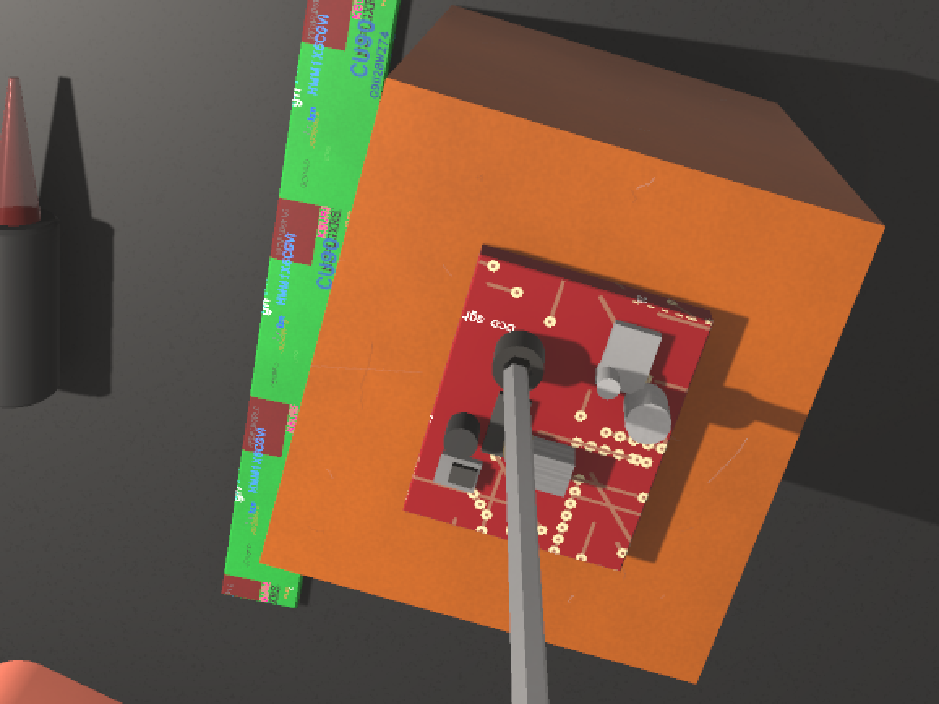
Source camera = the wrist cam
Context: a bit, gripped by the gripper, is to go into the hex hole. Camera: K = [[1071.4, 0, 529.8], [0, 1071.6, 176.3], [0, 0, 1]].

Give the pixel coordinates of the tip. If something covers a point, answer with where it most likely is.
[515, 373]
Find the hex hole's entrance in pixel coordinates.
[517, 369]
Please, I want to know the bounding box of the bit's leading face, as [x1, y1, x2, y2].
[503, 363, 528, 383]
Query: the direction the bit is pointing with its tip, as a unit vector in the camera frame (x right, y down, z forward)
[-0.04, -0.42, 0.91]
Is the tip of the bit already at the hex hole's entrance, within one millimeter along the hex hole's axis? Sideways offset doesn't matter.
yes
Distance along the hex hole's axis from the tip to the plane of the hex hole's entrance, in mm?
0.4 mm
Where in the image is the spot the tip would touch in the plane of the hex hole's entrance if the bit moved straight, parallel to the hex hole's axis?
[515, 372]
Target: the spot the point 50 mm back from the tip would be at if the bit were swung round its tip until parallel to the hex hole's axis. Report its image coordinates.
[491, 585]
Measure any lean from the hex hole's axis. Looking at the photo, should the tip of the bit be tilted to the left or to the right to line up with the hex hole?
To the right.
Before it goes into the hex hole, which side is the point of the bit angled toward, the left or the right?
It's angled toward the left.
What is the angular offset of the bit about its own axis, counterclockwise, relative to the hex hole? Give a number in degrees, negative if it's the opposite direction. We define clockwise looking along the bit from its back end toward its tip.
-2
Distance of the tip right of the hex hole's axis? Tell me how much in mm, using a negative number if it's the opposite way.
-0.3
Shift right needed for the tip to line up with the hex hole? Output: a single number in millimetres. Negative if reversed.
0.3
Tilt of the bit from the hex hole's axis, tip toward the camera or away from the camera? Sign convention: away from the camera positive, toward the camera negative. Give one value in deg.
-9
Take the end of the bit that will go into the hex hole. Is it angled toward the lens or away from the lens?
Toward the lens
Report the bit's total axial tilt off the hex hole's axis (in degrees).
10 degrees
